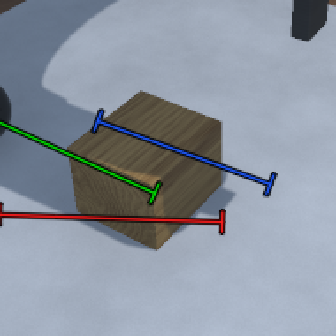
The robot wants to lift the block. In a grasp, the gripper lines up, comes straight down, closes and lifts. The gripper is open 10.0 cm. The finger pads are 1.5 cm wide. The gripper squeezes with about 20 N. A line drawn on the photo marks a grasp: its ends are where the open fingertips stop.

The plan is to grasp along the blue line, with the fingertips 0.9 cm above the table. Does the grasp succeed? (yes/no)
yes
